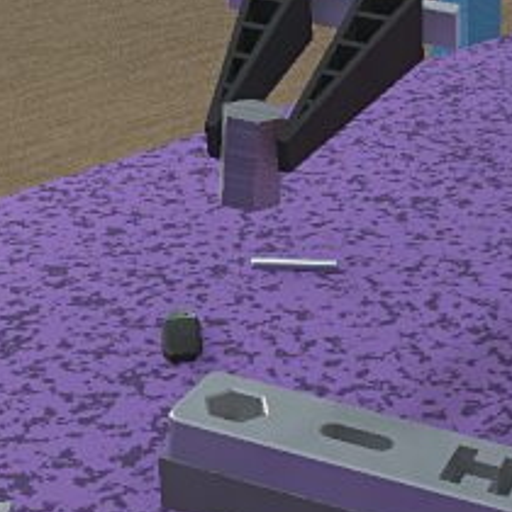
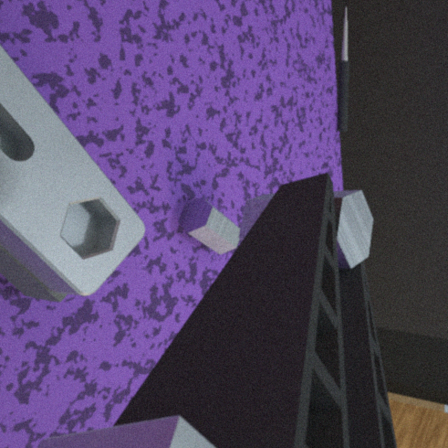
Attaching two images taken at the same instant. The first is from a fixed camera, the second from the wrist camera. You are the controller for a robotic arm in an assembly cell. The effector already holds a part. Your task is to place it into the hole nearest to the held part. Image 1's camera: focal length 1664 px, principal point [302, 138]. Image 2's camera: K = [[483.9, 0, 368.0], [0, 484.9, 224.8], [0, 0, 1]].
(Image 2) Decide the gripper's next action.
It's lined up and straight, so push it straight in.
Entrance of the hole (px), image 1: [236, 404]
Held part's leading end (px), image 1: [248, 199]
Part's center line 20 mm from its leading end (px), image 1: [251, 147]
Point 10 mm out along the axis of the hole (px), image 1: [237, 381]
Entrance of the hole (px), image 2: [92, 227]
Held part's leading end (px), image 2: [262, 228]
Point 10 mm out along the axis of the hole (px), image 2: [108, 227]
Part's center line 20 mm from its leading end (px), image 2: [315, 228]
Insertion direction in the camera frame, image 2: [-0.90, 0.00, 0.43]
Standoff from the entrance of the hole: 85 mm
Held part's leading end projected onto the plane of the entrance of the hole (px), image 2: [91, 227]
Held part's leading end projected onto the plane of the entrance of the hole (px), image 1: [236, 404]
